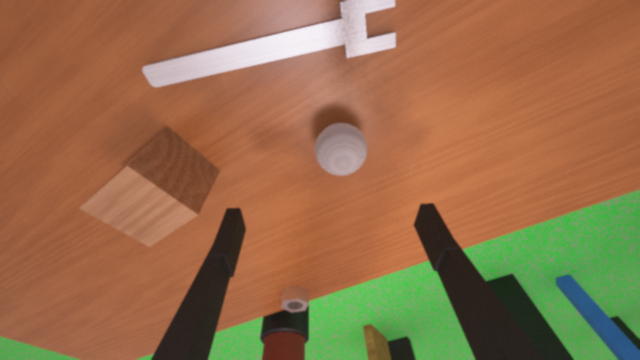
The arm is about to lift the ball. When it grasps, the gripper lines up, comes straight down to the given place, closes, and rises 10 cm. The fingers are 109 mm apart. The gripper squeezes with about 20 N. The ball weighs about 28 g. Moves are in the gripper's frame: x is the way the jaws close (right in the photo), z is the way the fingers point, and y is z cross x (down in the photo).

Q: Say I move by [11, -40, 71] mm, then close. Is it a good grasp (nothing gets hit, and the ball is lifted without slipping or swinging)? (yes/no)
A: no

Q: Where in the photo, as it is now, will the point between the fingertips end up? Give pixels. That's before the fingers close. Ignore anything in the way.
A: [340, 111]

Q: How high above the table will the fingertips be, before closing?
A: 29 mm

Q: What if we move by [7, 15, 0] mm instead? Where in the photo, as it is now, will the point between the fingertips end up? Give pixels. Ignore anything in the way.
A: [340, 232]

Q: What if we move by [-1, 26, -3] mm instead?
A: [329, 246]

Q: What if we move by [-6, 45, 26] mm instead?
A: [319, 233]

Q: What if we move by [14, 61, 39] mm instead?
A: [341, 233]
